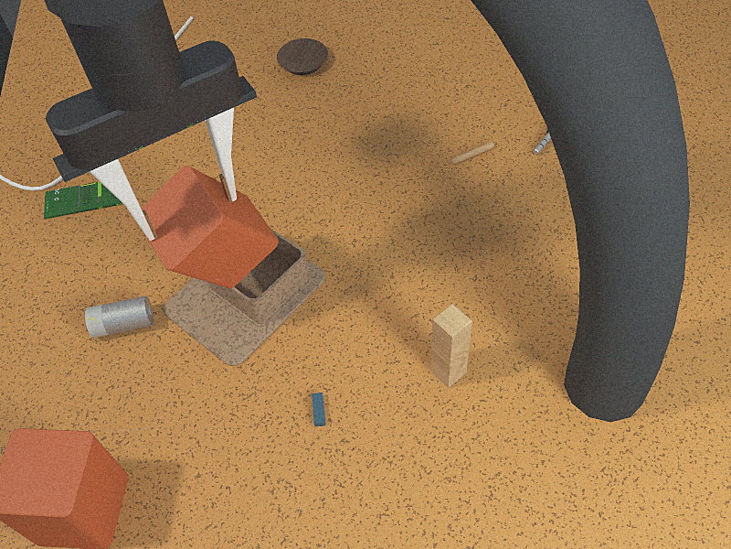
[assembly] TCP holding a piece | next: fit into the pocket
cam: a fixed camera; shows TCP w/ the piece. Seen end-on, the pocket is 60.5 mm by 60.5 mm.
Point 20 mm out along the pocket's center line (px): [249, 244]
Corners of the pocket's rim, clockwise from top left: [202, 264], [253, 219], [304, 253], [254, 301]
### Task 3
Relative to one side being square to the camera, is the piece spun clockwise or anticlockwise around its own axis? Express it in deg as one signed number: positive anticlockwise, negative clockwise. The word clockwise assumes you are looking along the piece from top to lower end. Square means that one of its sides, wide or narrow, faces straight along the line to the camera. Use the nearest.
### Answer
-28
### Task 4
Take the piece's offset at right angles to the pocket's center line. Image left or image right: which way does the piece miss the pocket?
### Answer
Image left
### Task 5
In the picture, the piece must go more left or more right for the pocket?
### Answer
More right
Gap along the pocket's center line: 30 mm
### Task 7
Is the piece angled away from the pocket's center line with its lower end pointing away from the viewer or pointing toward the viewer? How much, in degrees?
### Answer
Away, 15°
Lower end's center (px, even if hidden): [237, 241]
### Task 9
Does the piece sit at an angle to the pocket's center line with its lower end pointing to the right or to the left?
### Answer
Right
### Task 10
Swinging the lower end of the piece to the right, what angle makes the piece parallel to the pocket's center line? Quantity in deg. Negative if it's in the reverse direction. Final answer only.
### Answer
-27
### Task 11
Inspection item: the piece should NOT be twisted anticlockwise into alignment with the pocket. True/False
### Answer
False
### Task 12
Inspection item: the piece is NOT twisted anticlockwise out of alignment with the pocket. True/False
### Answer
True
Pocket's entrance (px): [253, 258]
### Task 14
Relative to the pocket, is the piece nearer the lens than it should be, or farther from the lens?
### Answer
Nearer
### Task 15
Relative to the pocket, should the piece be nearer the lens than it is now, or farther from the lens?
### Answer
Farther
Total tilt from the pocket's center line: 31°
